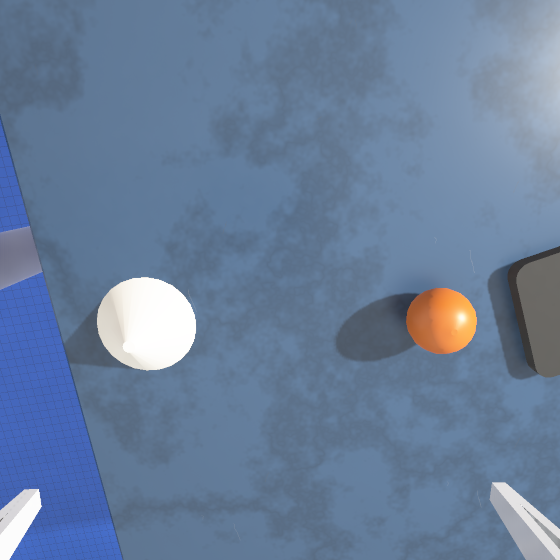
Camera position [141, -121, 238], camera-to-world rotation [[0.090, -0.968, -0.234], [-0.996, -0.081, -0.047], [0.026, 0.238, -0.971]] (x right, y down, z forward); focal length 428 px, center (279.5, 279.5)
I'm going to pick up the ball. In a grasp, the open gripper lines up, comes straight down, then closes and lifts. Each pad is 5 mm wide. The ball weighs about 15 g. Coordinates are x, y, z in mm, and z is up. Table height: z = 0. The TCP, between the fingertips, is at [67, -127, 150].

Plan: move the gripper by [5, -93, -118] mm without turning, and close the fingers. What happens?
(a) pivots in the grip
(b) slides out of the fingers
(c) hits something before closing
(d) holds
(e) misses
b

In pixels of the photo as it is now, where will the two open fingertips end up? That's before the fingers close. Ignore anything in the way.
[345, 330] and [552, 329]
